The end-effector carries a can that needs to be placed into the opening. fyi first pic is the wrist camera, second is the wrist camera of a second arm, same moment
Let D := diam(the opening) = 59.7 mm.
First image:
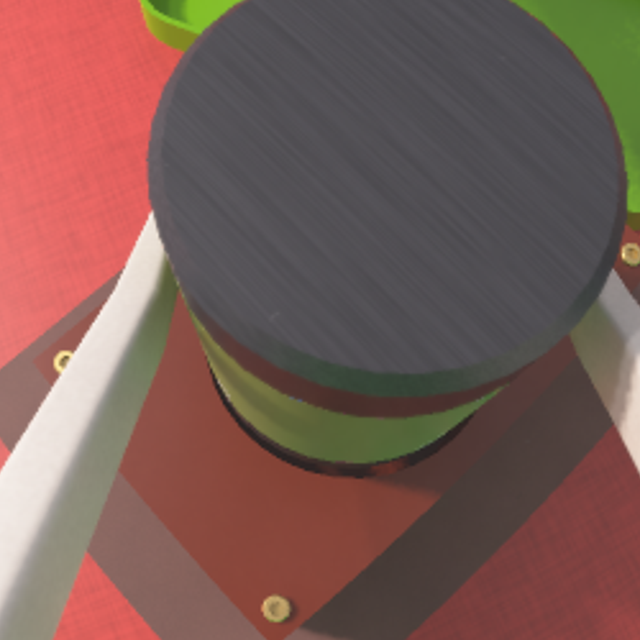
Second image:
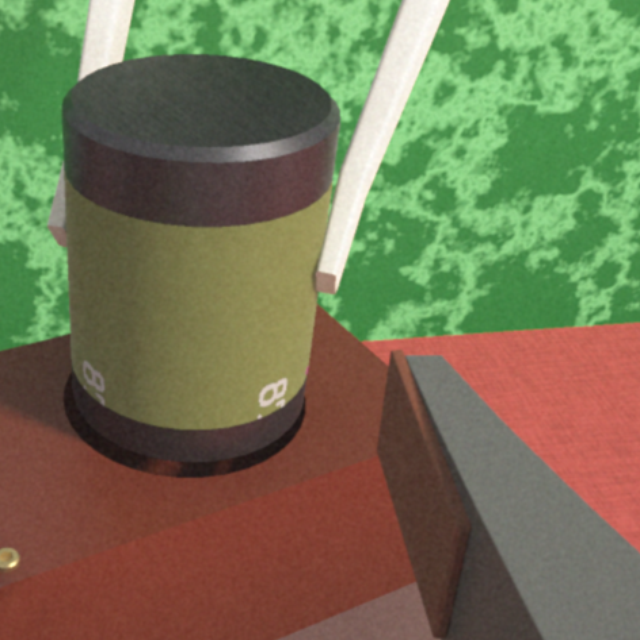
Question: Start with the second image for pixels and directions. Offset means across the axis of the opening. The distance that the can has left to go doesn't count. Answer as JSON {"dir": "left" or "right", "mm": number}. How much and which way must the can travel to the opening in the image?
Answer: {"dir": "left", "mm": 0.8}

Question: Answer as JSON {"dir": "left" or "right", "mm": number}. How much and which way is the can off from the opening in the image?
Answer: {"dir": "right", "mm": 0.8}
